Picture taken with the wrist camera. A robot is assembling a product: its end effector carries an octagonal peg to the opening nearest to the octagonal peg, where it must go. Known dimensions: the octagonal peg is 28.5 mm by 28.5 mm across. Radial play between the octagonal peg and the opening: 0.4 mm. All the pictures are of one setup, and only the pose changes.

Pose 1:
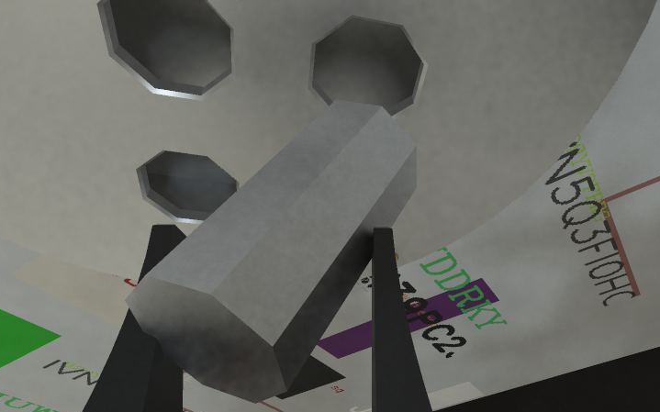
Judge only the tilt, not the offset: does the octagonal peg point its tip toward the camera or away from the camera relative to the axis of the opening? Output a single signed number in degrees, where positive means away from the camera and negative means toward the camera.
7

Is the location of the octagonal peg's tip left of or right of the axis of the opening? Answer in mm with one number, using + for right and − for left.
-1.4

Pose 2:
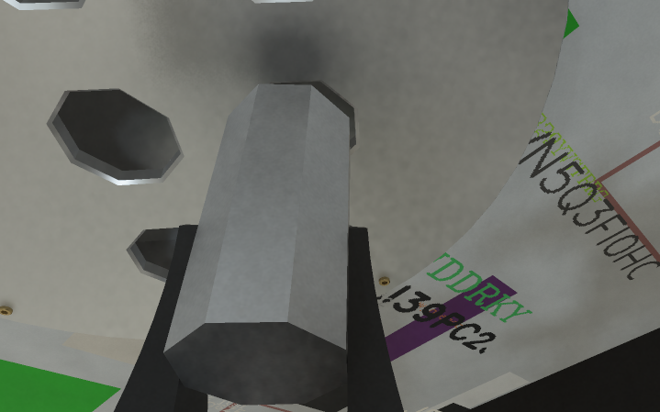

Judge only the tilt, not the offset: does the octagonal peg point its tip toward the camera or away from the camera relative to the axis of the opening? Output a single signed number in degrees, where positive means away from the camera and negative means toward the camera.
0

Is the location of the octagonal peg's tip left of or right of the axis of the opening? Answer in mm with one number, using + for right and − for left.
-3.1
